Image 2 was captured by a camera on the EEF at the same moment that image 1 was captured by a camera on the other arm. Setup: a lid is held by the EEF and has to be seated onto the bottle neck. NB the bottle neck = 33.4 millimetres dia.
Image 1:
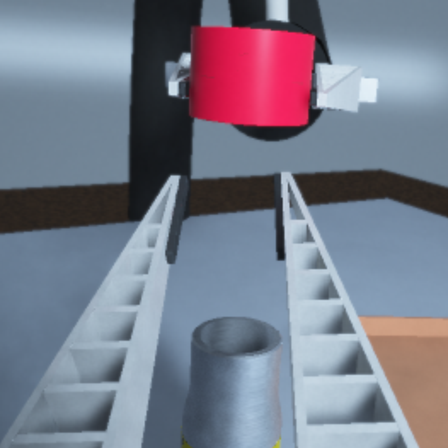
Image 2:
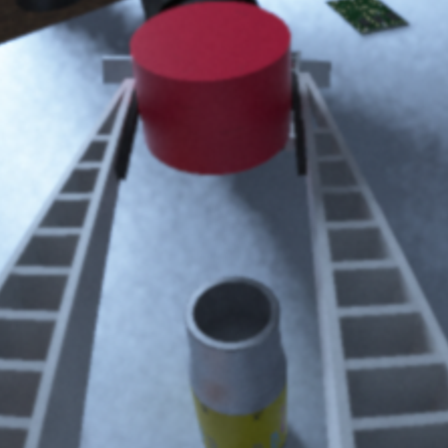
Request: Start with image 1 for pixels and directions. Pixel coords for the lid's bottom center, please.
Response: [248, 118]
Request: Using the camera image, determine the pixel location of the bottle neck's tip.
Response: [237, 335]
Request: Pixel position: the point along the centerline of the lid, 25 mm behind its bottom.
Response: [253, 39]
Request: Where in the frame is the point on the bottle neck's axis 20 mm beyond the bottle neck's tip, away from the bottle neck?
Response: [240, 284]
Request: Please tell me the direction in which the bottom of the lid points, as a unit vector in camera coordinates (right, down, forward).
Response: [-0.07, 0.96, 0.27]
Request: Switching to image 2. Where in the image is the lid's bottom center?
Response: [217, 128]
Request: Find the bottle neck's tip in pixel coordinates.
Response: [231, 311]
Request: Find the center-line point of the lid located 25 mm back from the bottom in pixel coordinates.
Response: [210, 45]
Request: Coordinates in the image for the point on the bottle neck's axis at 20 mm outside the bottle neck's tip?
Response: [228, 272]
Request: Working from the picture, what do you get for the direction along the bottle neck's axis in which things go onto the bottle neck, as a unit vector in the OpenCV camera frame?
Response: [0.02, 0.80, 0.61]
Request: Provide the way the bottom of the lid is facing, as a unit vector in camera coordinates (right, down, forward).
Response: [0.02, 0.80, 0.61]
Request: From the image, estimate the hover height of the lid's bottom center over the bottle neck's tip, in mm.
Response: 78.3 mm
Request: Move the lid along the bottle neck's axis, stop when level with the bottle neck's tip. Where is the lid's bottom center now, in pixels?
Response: [233, 313]
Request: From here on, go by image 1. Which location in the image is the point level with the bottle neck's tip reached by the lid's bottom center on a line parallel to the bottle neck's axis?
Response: [235, 333]
